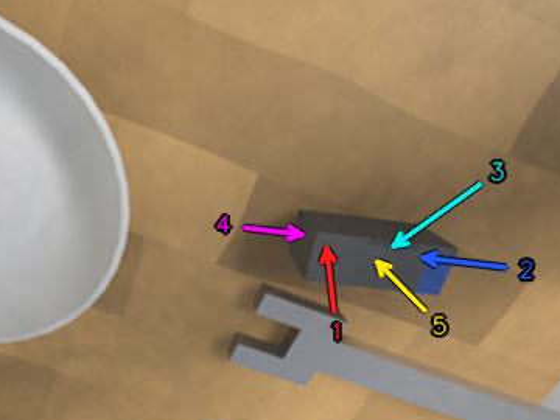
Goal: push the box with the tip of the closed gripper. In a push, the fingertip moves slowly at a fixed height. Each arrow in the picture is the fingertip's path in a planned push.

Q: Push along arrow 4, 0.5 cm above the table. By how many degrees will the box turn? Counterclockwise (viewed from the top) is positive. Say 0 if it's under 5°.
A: 0
